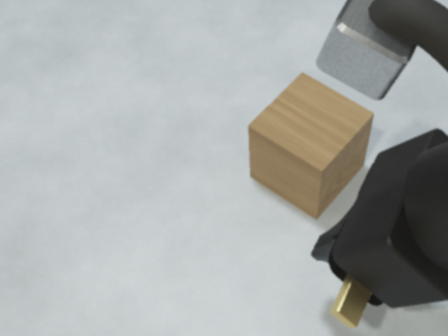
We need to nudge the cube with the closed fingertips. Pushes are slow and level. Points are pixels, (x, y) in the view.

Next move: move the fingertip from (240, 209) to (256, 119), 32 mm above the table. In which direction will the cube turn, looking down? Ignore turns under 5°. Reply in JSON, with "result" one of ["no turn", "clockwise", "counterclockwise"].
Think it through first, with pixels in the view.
In the view, it goes mostly up.
The center of mass is at (309, 146). Projected to the push's height, it's at (309, 139).
The push's line passes left of the center of mass.
Pushing up, left of the center of mass, turns it clockwise.
Answer: {"result": "clockwise"}
